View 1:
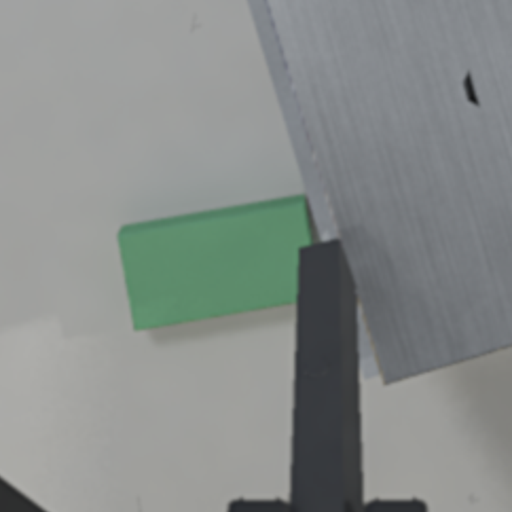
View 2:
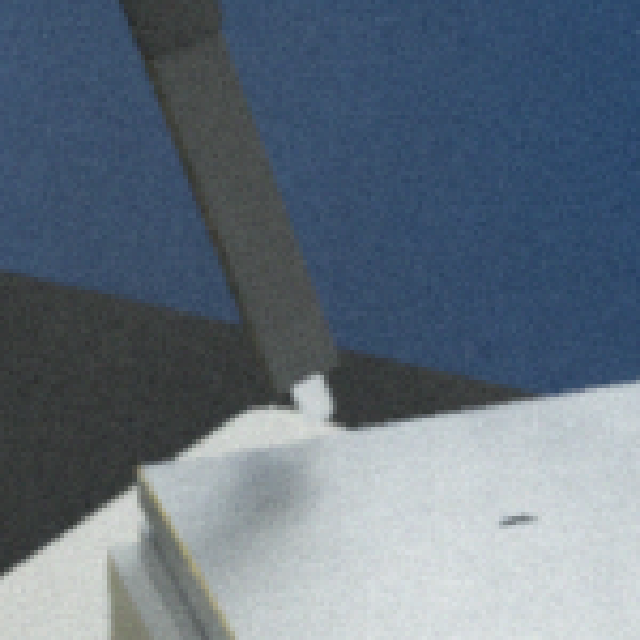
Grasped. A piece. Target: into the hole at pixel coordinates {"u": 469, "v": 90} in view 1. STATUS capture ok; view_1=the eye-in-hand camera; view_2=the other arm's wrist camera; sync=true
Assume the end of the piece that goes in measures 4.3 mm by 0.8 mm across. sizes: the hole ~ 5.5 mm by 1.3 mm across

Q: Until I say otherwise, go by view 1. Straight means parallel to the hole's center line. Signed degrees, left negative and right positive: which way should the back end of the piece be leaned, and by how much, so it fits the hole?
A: +2°
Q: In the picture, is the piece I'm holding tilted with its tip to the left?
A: No
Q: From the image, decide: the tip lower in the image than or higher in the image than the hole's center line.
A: lower
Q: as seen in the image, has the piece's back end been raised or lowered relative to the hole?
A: it's been lowered.
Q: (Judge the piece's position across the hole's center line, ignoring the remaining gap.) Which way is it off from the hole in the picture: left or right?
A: Left
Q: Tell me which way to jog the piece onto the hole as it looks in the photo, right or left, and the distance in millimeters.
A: Right, 22.9 millimeters
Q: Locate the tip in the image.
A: [327, 235]
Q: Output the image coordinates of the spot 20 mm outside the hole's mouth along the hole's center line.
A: [490, 109]
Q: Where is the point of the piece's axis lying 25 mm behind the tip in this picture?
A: [327, 338]
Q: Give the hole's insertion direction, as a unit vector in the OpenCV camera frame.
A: [-0.03, -0.05, 1.00]
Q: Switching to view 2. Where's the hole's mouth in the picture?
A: [516, 519]
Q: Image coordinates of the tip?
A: [320, 421]
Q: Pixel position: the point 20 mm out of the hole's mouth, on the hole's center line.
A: [531, 382]
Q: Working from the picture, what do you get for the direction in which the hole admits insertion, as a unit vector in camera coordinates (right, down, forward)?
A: [-0.02, 0.89, 0.45]
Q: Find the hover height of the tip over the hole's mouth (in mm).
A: 1.4
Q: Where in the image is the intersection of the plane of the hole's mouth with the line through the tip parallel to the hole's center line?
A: [320, 429]
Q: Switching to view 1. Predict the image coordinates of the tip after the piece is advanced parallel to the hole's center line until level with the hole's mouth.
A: [327, 233]
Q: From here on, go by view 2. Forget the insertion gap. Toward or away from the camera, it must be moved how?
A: Toward the camera
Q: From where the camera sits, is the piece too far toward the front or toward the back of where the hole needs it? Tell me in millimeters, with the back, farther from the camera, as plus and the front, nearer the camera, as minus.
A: +18.4 mm
